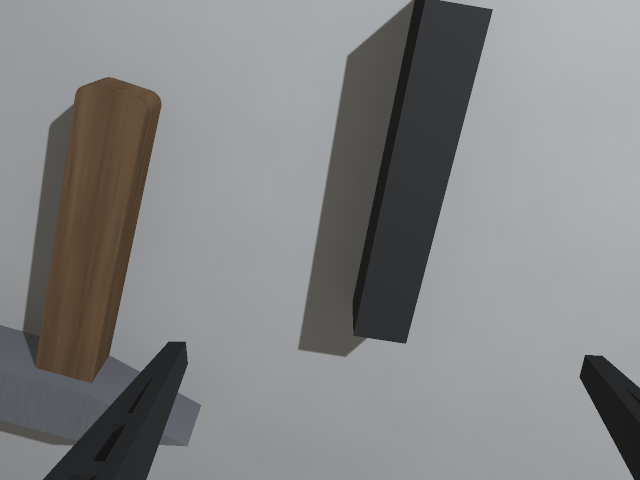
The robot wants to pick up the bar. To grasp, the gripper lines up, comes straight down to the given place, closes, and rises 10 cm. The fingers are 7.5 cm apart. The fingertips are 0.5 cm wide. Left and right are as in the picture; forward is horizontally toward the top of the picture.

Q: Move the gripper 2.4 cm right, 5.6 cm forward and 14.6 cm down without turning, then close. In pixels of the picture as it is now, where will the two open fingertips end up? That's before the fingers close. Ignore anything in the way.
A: [329, 13] and [524, 17]

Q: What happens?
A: It's held firmly, and lifts cleanly.

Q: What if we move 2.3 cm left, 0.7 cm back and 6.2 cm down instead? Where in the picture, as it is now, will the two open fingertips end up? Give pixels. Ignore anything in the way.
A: [164, 249] and [416, 256]

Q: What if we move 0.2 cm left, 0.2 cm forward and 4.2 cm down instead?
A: [217, 252] and [509, 261]

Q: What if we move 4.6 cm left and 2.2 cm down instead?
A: [13, 294] and [340, 304]

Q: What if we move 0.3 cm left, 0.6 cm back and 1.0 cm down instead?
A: [187, 347] and [542, 359]

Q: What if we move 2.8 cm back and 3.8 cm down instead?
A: [231, 358] and [507, 368]

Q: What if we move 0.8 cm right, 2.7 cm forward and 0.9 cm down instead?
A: [227, 204] and [633, 215]

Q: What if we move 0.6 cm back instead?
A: [189, 379] and [576, 392]
